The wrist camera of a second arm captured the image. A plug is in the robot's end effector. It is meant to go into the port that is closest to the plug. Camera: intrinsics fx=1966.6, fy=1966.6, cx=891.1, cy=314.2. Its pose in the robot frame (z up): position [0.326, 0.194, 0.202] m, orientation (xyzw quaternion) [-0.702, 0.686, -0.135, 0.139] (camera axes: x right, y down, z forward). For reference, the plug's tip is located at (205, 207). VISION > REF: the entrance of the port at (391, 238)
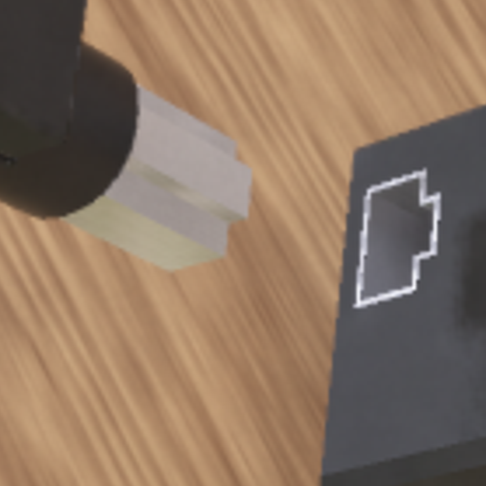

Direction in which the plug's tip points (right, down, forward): [0.42, 0.33, 0.84]
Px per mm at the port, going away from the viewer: 6.4
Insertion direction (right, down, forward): [0.52, 0.32, 0.79]
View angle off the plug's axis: 50 degrees
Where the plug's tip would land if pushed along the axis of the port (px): (376, 284)
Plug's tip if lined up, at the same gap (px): (222, 157)
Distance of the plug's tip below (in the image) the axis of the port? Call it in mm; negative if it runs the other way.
4.8
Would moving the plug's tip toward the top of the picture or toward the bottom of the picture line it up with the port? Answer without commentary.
Up
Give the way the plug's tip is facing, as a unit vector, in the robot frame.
[0.02, -0.42, -0.91]
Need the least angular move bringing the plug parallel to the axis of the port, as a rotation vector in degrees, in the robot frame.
[-6, 0, 0]
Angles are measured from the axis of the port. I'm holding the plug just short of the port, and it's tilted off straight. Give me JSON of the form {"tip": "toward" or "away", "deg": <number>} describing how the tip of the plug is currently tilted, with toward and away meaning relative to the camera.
{"tip": "away", "deg": 6}
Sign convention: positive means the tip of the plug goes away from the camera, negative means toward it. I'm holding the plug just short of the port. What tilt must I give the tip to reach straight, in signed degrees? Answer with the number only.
-6
